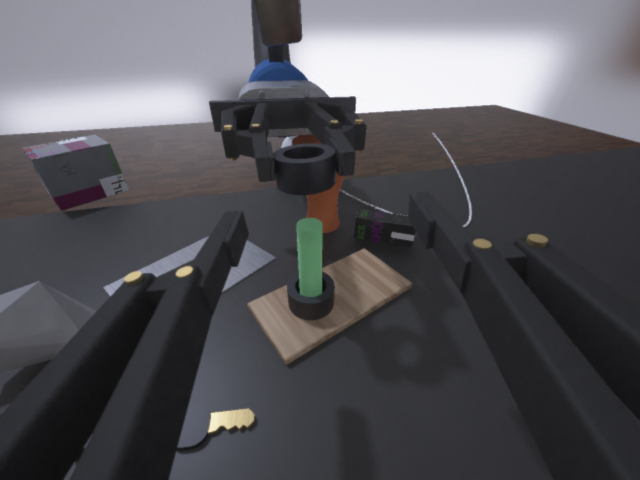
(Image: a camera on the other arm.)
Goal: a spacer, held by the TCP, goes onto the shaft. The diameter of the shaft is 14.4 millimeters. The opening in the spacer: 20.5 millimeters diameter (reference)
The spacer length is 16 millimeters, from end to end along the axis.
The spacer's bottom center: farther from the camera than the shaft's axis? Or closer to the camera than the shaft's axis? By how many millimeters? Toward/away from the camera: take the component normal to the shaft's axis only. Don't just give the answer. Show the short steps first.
Bottom at [306, 182], shaft at [309, 224]
Gap along the axis ≈ 22.4 mm
Pushed straight on, it lands at [307, 219]
Its miss has a component of 4.9 px farther from the camera
Scale that way ≈ 0.95 px/mm
Offset = 4.9 / 0.95 = 5.2 mm
Answer: Farther, 5.2 mm
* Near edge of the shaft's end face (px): [309, 231]
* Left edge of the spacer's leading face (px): [276, 184]
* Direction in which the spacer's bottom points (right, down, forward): [0.05, 0.83, 0.55]
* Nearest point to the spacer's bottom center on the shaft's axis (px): [308, 187]
